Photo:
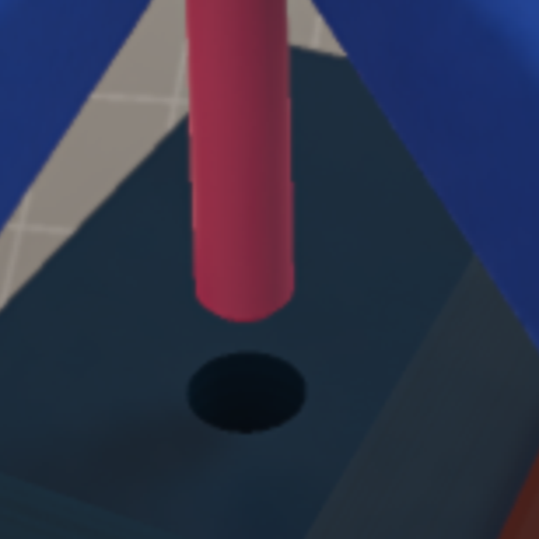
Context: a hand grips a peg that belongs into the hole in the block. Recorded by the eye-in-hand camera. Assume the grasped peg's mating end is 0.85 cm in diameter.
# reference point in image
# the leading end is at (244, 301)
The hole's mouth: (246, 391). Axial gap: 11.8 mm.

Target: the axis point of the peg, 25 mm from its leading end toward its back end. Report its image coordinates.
(237, 42)
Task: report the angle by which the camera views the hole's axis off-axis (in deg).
52°
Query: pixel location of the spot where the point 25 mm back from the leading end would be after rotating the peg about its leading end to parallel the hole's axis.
(237, 42)
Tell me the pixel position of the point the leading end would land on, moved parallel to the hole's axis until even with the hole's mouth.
(248, 416)
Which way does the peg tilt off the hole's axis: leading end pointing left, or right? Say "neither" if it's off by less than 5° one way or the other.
neither
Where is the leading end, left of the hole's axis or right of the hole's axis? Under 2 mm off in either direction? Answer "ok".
ok
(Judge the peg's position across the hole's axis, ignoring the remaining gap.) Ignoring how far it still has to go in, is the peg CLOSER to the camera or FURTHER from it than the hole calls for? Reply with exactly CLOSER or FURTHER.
CLOSER
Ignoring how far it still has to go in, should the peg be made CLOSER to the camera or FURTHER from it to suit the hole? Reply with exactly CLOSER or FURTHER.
FURTHER
